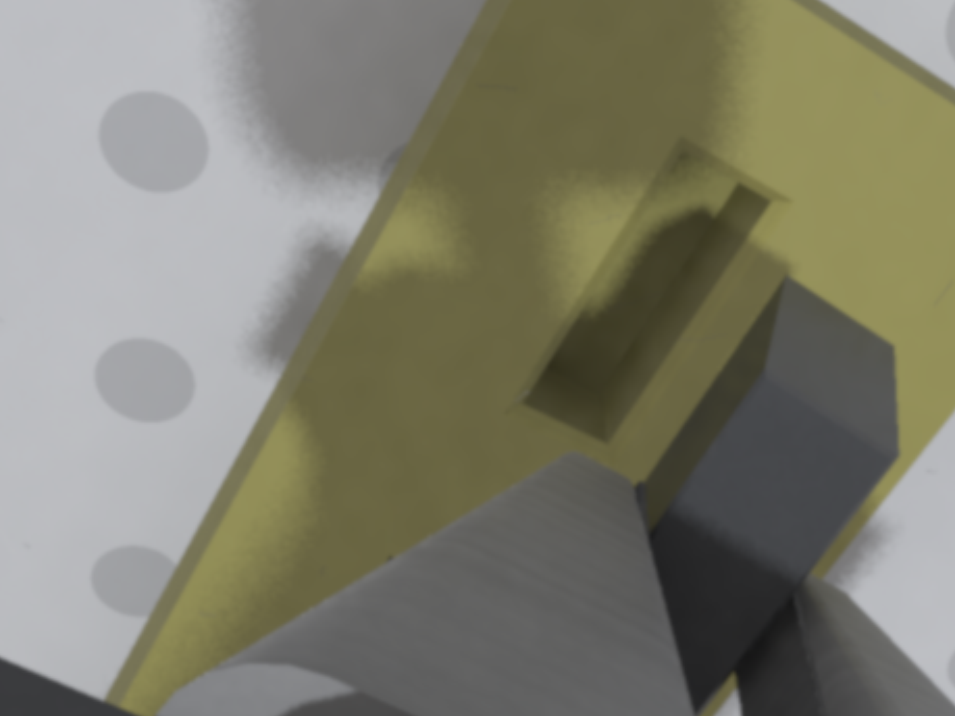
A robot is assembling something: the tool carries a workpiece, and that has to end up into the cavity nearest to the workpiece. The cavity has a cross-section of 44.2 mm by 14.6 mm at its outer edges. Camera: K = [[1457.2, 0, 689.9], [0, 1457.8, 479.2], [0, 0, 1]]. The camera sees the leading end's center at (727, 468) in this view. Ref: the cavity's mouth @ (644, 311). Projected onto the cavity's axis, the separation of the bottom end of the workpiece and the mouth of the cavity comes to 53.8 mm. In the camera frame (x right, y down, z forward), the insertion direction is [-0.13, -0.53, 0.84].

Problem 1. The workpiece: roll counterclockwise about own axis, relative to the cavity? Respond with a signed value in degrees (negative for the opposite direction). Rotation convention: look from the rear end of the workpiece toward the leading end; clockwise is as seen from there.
0
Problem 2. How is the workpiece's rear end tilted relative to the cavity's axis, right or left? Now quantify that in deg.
Left, 11°
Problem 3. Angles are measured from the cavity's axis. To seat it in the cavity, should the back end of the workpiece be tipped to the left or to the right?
right
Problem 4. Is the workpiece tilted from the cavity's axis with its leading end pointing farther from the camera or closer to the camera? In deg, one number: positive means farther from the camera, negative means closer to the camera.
+13
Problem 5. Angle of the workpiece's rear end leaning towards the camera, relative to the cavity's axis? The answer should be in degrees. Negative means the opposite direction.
+13
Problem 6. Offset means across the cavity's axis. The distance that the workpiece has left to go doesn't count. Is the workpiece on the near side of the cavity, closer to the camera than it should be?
Yes
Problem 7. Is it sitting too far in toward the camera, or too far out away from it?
Too far in toward the camera
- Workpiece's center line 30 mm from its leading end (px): (695, 592)
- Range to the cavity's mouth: 20.7 cm
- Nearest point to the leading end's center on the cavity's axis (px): (696, 523)
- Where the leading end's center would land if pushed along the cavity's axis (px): (667, 265)
